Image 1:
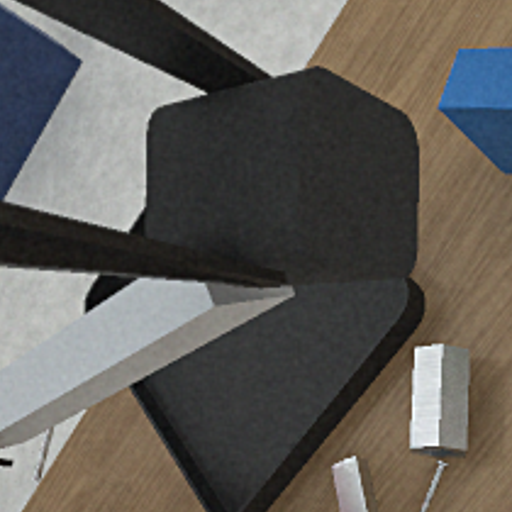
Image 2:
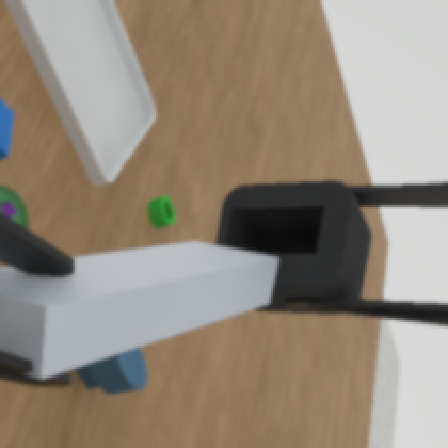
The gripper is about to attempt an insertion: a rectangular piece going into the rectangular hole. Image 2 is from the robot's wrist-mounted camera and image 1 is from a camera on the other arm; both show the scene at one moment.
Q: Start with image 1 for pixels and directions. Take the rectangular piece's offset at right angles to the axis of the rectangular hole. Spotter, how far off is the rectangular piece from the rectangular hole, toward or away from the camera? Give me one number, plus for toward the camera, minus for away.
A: -7.9 mm
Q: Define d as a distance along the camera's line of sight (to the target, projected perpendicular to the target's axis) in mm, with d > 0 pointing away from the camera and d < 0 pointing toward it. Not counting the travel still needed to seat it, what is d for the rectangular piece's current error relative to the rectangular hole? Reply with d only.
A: 7.9
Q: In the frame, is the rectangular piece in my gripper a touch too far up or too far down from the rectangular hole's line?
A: down
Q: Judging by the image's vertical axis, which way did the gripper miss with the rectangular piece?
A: Down
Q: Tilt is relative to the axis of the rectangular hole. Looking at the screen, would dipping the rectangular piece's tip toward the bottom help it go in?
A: Yes
